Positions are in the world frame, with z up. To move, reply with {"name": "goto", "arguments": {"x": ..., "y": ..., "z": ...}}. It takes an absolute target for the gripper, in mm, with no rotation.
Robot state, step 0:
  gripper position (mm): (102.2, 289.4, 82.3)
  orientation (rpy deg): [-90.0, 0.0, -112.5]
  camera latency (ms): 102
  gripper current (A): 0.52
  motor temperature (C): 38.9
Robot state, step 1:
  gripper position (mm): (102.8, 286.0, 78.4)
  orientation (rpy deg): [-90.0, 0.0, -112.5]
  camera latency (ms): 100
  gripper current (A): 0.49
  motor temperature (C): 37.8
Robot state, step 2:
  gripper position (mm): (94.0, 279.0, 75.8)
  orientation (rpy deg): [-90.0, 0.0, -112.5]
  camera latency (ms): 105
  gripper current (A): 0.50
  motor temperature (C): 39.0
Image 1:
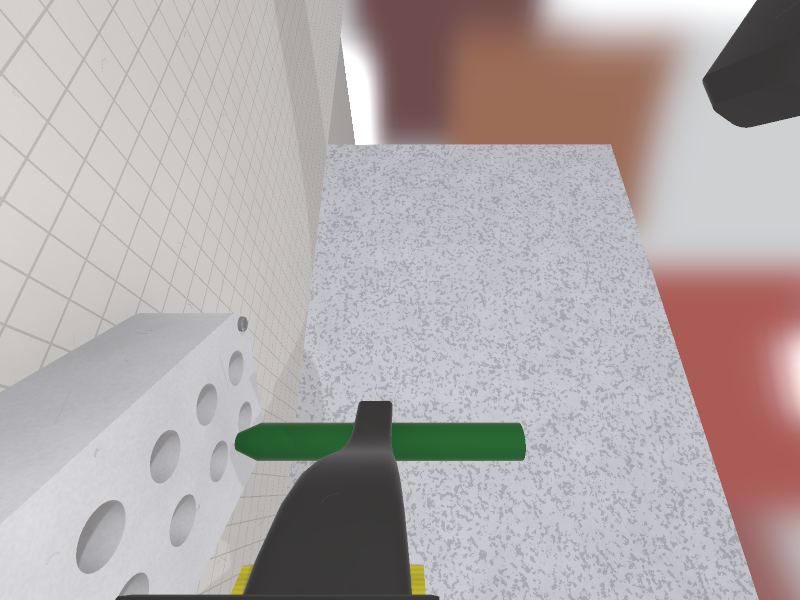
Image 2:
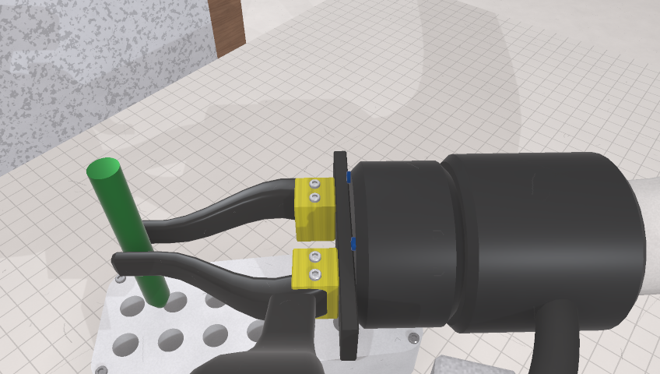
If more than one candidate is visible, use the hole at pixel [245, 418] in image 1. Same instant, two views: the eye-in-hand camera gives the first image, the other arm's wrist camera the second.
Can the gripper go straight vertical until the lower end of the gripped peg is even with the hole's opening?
{"name": "goto", "arguments": {"x": 94.0, "y": 279.0, "z": 72.0}}
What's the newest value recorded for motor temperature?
39.0 C
